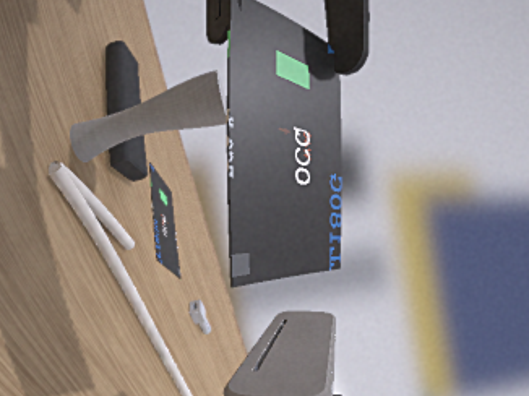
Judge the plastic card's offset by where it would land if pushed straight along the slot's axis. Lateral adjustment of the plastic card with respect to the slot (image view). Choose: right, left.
Left
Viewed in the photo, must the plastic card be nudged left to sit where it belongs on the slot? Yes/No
Yes
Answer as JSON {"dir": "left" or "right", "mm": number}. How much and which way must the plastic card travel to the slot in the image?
{"dir": "left", "mm": 7.1}
